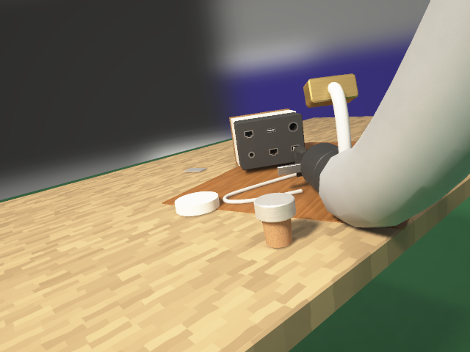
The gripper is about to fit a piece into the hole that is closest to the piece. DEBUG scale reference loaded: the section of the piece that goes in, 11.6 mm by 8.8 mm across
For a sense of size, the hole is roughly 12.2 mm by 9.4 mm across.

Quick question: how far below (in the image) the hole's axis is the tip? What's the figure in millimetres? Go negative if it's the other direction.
0.0
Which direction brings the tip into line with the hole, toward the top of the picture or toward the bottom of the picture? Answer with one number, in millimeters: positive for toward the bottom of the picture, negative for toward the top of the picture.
0.0
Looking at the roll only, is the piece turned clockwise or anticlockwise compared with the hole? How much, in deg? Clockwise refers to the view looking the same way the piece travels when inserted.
Hard to tell from this view: somewhere between 31 deg clockwise and 4 deg anticlockwise. I'd look again from closer, or from another side.
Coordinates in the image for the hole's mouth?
(295, 147)
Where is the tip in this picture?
(296, 148)
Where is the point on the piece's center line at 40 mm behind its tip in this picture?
(303, 152)
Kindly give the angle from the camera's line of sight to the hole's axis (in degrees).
18 deg
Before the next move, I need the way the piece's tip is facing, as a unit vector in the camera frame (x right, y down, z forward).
[-0.10, -0.24, 0.97]
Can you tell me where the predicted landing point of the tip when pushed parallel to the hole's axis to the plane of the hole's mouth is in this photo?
(295, 147)
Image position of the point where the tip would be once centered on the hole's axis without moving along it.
(296, 148)
